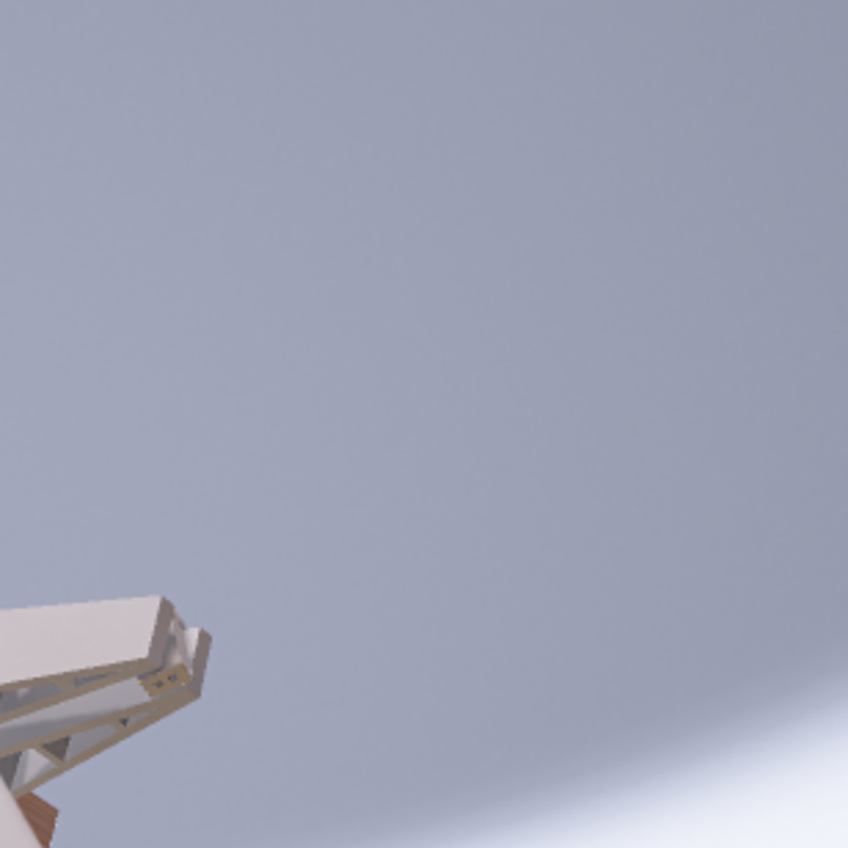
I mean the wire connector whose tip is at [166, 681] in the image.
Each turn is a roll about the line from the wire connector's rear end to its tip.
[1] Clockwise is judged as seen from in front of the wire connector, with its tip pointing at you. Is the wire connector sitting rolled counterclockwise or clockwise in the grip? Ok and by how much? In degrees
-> clockwise, 13°
